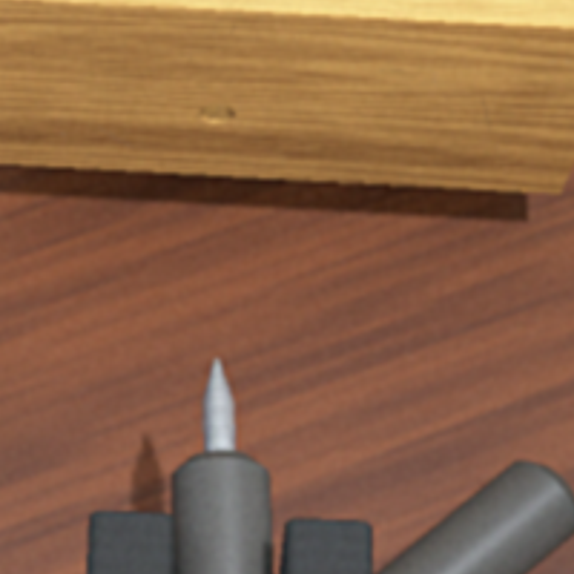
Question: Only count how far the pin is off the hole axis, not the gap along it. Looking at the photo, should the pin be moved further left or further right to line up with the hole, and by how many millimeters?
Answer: Further left, 0.8 mm
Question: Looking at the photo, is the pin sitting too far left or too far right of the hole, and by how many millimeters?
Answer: Too far right, 0.8 mm
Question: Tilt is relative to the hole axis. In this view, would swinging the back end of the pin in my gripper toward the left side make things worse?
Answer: No
